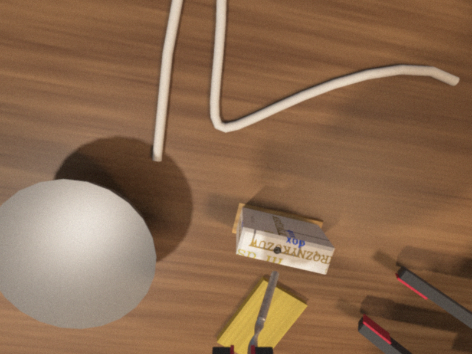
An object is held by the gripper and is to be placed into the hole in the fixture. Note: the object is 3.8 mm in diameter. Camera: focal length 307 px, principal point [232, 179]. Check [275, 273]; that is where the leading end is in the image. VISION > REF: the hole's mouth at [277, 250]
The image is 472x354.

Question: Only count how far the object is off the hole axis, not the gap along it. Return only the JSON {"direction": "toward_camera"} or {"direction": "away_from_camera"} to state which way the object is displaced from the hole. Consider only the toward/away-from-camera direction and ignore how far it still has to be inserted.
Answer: {"direction": "away_from_camera"}
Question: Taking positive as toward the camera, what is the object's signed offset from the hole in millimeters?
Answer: -5 mm
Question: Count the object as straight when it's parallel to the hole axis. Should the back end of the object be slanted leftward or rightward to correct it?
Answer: It should be slanted rightward.
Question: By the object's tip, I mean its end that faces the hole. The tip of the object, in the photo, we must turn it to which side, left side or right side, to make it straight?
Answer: left
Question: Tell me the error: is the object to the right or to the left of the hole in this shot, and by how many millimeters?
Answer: To the left, 4 millimeters
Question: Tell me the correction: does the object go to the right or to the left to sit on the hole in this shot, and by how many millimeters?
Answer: To the right, 4 millimeters
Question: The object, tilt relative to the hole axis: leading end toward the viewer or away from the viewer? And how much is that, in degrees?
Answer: Toward, 15°
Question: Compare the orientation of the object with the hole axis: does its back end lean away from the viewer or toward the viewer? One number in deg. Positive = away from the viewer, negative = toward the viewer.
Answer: 15
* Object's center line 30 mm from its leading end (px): [258, 327]
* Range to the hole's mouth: 16.9 cm
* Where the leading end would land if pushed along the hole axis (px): [272, 260]
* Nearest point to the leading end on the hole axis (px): [280, 261]
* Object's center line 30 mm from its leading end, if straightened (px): [284, 311]
